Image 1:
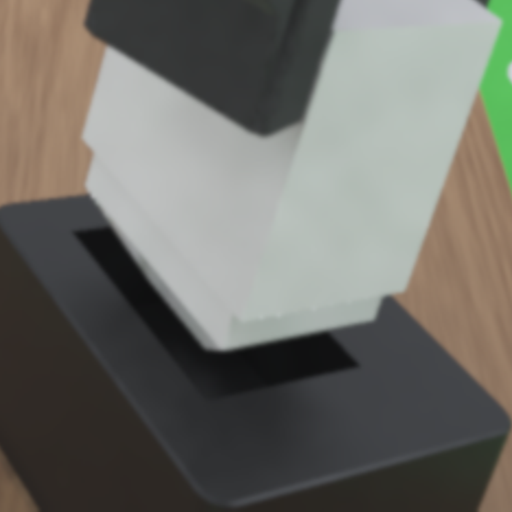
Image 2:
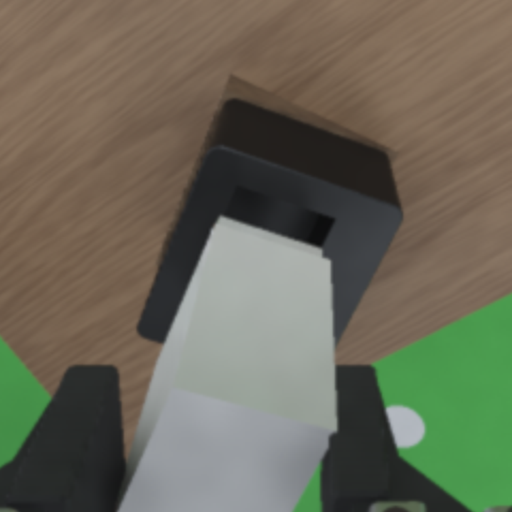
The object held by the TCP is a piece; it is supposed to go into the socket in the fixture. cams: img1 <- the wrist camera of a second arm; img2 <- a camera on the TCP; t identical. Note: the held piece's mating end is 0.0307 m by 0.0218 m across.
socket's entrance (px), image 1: (212, 297)
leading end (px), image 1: (207, 308)
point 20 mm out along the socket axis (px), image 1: (256, 156)
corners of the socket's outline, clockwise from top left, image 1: (71, 231), (217, 211), (361, 366), (206, 401)
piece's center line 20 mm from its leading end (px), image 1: (252, 165)
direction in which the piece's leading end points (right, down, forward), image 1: [-0.26, 0.91, 0.33]
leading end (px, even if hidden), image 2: (249, 264)
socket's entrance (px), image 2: (260, 260)
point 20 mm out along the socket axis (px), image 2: (251, 331)
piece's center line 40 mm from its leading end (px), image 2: (221, 441)
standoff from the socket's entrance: 0 mm
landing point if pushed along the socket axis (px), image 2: (249, 264)
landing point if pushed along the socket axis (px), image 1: (207, 309)
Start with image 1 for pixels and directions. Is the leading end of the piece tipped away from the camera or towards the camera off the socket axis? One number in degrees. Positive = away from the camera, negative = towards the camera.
0.2
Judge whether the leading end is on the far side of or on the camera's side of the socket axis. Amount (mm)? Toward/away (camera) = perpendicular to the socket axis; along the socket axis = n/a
camera's side, 3 mm
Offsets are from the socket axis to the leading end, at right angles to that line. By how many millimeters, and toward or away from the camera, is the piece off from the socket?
3 mm toward the camera.
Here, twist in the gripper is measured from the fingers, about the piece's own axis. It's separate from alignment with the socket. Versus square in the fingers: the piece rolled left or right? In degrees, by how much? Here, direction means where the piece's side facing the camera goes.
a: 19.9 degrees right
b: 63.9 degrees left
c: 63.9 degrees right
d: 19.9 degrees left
d
